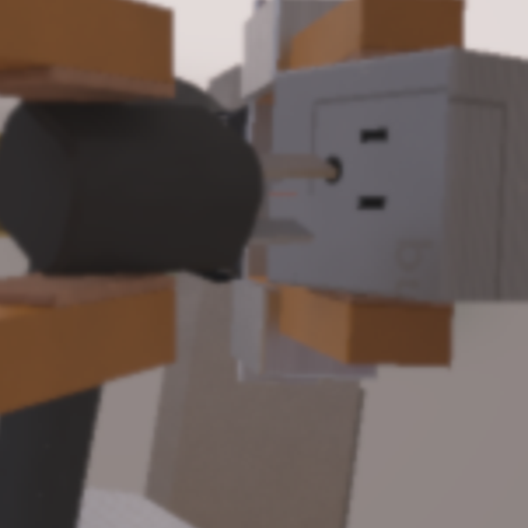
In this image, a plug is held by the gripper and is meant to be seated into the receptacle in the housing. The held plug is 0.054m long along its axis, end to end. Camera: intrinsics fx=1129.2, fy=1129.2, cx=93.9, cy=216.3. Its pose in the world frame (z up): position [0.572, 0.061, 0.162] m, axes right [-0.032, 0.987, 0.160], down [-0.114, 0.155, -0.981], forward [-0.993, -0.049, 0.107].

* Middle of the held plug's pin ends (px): (298, 185)
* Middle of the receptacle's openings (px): (353, 169)
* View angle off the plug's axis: 49.5°
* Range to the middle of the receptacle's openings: 22.3 cm
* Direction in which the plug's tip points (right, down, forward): [0.86, -0.02, 0.50]
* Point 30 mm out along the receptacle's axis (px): (228, 159)
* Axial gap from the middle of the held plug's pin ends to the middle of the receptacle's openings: 0.020 m
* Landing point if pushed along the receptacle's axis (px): (378, 190)
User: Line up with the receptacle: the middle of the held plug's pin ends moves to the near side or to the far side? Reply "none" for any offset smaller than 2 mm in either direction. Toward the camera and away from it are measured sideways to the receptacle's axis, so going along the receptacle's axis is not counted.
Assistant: Far side
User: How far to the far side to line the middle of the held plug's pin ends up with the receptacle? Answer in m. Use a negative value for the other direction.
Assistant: +0.007
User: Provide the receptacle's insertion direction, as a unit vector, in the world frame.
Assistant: [-0.53, 0.83, 0.16]
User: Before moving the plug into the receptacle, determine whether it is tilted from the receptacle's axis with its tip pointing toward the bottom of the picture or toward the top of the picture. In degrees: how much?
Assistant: Up, 3.2°
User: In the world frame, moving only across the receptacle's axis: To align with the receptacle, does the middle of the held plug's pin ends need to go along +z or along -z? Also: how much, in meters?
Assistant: +z, 0.004 m
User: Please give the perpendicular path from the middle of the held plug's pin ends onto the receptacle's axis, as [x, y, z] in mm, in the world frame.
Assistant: [-5.3, -4.2, 4.2]
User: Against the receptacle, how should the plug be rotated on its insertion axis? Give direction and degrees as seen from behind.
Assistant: Anticlockwise 27.3°
